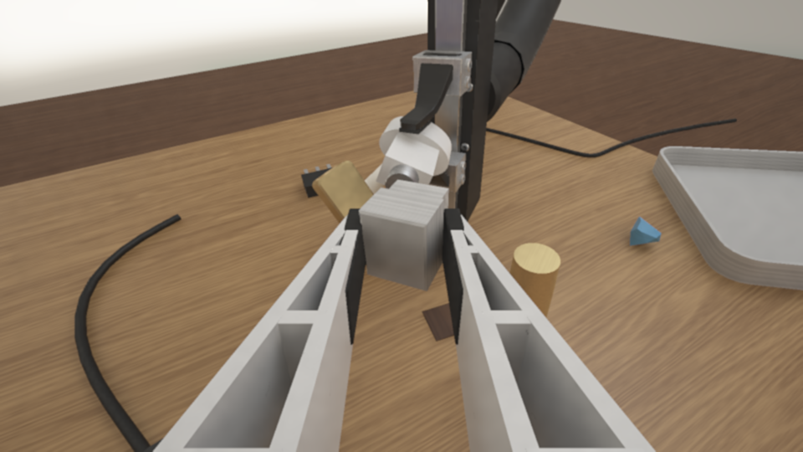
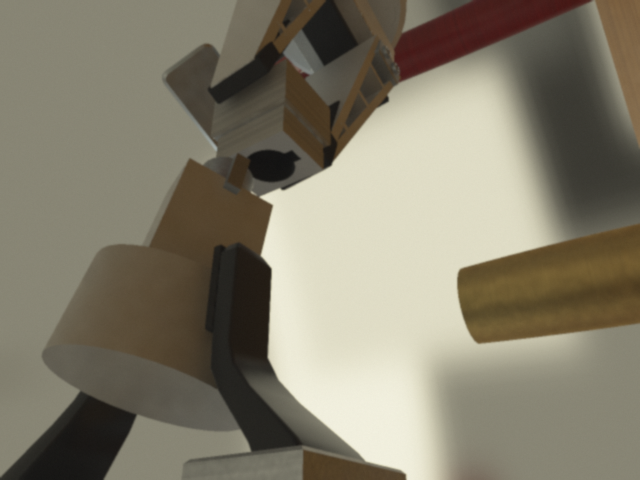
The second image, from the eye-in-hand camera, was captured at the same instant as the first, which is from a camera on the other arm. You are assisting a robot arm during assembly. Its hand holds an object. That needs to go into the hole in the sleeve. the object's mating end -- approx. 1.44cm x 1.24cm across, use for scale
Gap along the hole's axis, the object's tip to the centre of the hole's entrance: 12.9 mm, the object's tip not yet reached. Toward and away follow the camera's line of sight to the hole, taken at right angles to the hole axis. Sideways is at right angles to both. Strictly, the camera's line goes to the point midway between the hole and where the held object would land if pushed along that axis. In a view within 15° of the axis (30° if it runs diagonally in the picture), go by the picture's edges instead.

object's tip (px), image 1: [400, 187]
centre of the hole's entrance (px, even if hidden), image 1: [422, 212]
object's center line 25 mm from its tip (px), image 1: [410, 161]
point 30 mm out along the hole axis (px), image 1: [450, 174]
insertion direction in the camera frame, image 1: [-0.41, 0.54, -0.74]
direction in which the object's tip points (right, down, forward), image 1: [-0.18, 0.55, -0.82]
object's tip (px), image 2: [227, 177]
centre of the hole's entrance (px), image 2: [269, 166]
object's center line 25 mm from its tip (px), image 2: [198, 258]
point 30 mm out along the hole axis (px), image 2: [264, 267]
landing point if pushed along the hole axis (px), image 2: [232, 135]
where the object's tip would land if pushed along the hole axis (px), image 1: [385, 203]

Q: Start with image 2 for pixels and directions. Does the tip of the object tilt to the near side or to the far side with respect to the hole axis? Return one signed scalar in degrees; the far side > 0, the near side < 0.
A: +11

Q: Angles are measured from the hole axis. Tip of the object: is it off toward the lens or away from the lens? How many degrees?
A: Away from the lens, 11°

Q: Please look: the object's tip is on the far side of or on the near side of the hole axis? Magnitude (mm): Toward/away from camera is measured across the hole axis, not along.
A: near side, 10.4 mm

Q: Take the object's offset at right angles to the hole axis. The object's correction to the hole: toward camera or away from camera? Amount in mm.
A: Away from camera, 10.4 mm.

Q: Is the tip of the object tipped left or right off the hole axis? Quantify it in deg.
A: right, 8 degrees

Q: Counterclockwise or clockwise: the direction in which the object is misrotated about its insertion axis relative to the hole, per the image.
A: counterclockwise

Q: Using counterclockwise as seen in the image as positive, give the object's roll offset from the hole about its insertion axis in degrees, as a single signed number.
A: 23

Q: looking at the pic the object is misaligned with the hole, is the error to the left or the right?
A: to the left
